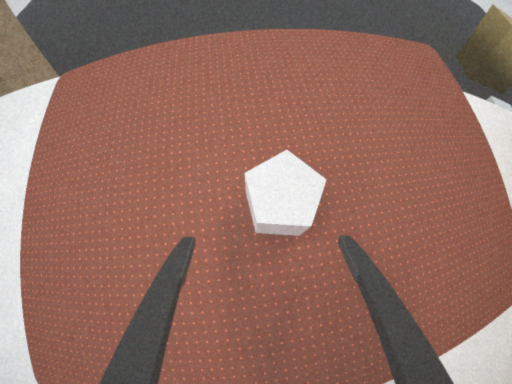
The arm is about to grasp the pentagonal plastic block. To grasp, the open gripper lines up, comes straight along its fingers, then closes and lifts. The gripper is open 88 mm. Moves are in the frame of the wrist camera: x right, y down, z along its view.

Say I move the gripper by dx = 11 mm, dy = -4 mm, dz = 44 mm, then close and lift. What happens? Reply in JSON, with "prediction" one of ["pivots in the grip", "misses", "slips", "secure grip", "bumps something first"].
{"prediction": "secure grip"}
